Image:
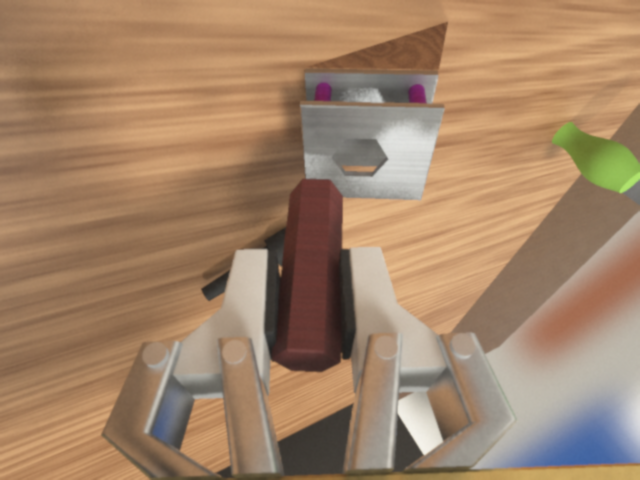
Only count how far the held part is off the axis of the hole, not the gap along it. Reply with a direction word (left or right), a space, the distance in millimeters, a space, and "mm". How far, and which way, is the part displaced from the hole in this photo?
left 12.2 mm
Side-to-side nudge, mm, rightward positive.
12.2 mm
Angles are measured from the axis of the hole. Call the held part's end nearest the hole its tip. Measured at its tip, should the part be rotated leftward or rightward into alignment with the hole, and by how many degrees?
Rightward, 2°
